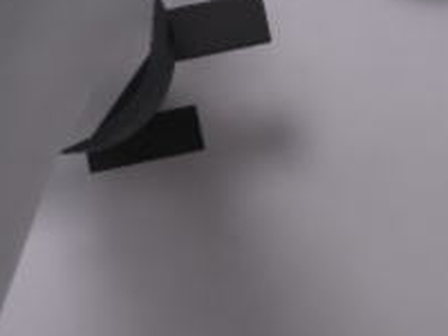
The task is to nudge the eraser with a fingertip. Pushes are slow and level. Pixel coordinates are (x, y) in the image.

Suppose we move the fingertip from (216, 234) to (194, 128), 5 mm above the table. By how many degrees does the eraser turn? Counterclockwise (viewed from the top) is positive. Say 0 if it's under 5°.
34

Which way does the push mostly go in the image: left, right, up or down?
up
